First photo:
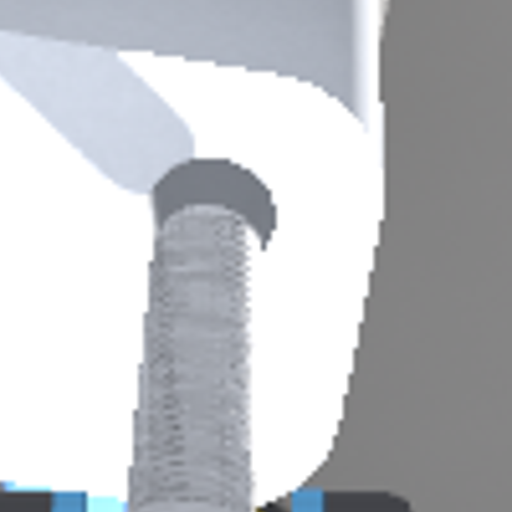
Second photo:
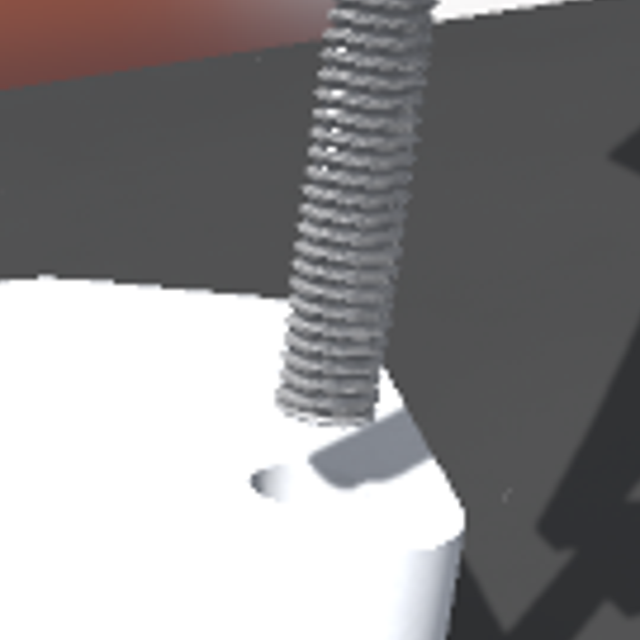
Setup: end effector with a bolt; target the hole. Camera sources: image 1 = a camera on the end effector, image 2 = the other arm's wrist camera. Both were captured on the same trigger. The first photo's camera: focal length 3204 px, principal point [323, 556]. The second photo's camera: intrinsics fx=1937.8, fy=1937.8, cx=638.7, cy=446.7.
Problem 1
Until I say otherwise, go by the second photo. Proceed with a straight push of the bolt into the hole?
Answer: Yes. It's lined up and straight, so push it straight in.
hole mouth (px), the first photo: [211, 216]
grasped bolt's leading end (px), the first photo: [207, 252]
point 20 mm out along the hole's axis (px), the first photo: [202, 352]
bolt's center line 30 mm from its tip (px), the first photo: [192, 476]
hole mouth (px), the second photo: [310, 487]
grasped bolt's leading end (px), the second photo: [325, 410]
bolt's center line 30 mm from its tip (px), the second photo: [382, 17]
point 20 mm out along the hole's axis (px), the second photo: [347, 237]
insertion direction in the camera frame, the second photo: [-0.19, 0.93, 0.32]
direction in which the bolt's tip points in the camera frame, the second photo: [-0.19, 0.93, 0.32]
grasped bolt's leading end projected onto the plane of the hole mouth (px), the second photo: [314, 486]
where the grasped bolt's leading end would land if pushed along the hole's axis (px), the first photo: [210, 212]
